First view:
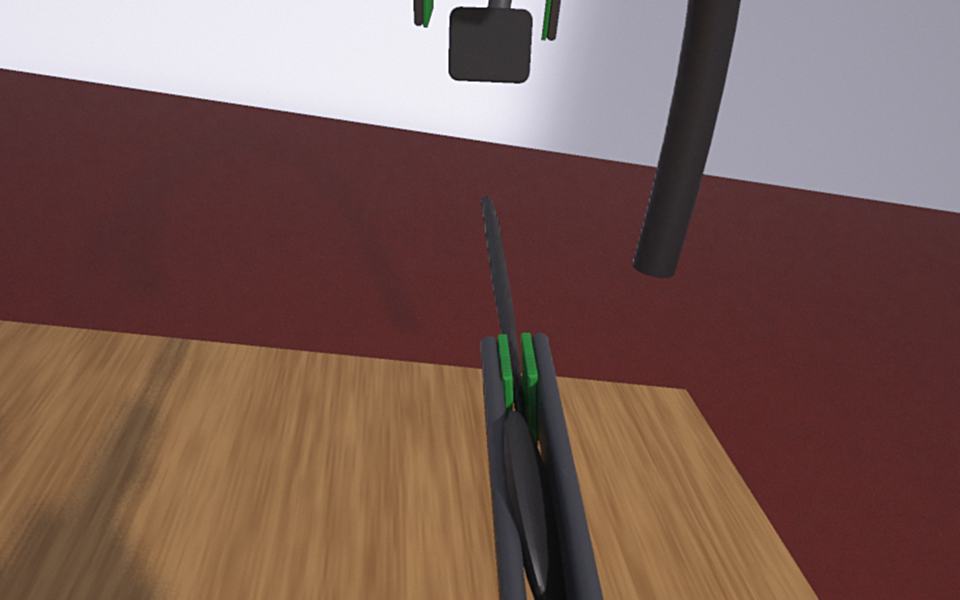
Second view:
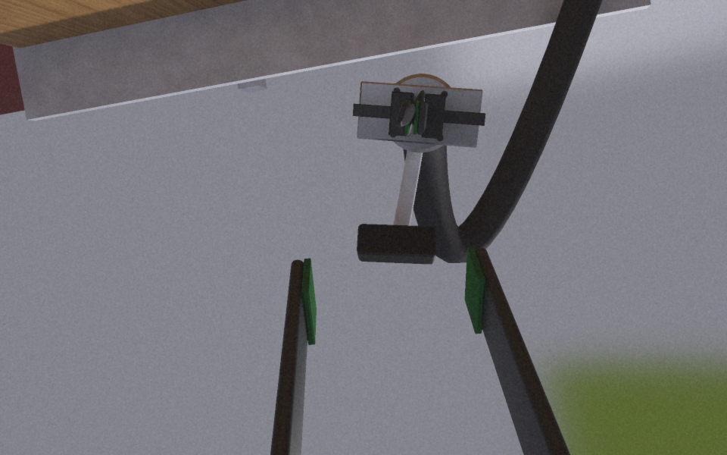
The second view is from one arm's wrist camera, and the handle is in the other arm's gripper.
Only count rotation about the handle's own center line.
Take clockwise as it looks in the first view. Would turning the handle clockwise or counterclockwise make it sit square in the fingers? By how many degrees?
clockwise, 15.4°
